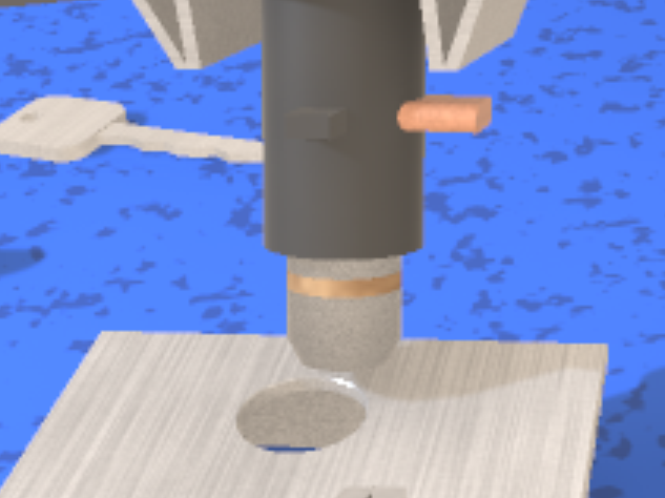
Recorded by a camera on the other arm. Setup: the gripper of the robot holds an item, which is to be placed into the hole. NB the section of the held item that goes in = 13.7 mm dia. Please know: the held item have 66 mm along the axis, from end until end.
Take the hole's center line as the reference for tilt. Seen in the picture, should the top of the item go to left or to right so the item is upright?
left

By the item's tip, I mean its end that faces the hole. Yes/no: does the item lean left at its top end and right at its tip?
no

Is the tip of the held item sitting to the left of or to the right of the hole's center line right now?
Right

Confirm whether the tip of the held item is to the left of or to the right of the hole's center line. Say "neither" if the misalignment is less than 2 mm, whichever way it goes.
Right

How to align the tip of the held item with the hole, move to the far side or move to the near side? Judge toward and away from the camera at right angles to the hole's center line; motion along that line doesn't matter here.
Near side

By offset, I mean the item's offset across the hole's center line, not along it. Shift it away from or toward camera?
Toward

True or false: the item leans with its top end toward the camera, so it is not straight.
False

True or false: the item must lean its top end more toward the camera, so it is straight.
True
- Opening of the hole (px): (302, 413)
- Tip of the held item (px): (344, 359)
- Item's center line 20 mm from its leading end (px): (344, 196)
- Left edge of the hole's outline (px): (238, 422)
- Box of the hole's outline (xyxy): [238, 377, 366, 451]
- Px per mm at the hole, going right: 8.5
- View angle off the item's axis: 75°
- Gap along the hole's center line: 4.1 mm
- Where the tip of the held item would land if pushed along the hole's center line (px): (348, 388)
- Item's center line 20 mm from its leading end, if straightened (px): (327, 214)
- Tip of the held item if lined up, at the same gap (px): (298, 384)
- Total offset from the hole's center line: 7.0 mm
